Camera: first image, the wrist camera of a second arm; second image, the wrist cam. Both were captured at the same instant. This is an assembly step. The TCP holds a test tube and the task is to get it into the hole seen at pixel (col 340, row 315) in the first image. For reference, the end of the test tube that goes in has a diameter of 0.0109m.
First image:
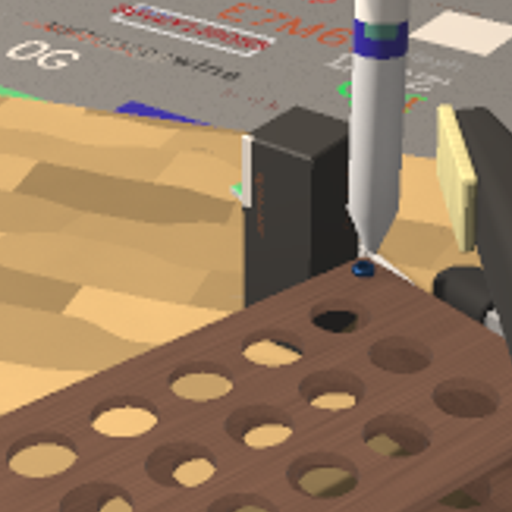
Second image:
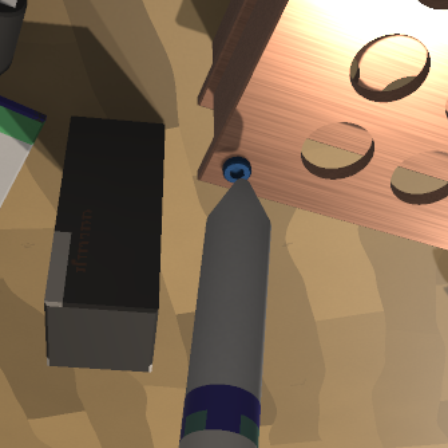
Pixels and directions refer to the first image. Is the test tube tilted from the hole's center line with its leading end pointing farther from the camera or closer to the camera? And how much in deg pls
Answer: 6° closer
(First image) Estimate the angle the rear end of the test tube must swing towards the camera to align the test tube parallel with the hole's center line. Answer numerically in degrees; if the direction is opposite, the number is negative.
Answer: +6
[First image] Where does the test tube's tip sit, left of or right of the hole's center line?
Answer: right
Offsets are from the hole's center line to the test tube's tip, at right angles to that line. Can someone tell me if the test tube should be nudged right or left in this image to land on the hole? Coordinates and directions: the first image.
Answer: It should be nudged left.
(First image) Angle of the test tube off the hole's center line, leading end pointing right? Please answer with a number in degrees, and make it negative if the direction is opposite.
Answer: 0
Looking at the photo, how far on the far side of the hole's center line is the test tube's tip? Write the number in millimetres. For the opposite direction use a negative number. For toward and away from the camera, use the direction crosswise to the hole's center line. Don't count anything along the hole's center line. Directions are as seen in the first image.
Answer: +15.9
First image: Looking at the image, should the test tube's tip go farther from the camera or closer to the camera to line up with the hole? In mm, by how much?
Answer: 15.9 mm closer
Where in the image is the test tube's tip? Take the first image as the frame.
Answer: (371, 250)
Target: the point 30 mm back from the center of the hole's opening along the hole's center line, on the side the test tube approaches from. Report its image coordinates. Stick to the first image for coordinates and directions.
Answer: (344, 189)
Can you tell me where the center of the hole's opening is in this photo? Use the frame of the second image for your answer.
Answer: (337, 151)
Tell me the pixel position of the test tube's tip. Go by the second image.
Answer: (242, 184)
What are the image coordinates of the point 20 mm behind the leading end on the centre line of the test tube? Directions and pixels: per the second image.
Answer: (234, 273)
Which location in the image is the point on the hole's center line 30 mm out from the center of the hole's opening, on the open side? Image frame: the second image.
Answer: (357, 278)
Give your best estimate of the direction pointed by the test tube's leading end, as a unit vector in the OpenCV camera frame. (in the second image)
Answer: [0.10, -0.80, 0.59]
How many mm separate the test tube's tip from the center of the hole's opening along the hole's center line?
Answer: 6.6 mm
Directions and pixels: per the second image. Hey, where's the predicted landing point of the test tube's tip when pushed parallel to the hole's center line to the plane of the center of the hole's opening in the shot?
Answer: (241, 159)
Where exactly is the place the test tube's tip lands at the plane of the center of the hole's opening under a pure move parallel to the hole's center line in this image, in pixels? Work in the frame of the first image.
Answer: (370, 276)
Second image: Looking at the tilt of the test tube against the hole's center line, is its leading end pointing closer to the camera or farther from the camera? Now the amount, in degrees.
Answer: 2° closer
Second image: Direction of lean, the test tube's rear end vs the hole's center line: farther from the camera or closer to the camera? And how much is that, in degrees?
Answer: 2° farther
